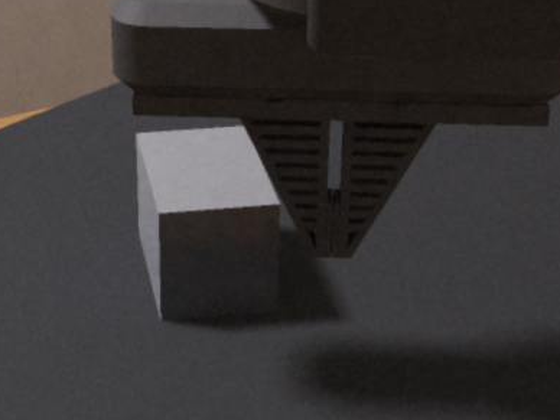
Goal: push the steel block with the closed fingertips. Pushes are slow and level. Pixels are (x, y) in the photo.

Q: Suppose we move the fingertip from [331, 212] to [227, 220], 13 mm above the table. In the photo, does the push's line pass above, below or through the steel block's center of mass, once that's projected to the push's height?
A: Above it

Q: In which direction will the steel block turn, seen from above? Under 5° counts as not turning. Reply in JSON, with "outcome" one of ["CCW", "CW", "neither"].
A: {"outcome": "CCW"}
